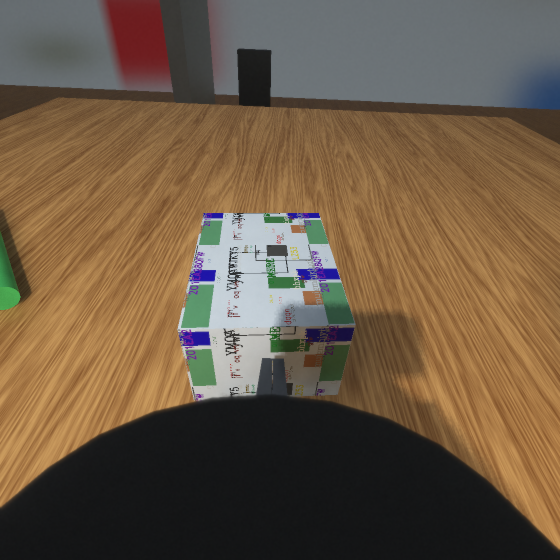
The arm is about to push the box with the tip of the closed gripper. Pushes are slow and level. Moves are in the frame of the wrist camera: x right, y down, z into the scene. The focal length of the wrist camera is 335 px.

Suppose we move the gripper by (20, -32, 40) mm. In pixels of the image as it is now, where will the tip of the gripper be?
(308, 305)

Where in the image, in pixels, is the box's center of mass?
(264, 295)

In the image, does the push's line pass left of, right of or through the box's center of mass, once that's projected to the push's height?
Right of it

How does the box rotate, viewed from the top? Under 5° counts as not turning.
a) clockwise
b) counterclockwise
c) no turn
b

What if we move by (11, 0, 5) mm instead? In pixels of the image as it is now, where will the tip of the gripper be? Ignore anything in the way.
(296, 376)

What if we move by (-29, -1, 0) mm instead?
(209, 377)

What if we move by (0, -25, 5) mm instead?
(272, 324)

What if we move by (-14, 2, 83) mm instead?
(255, 348)
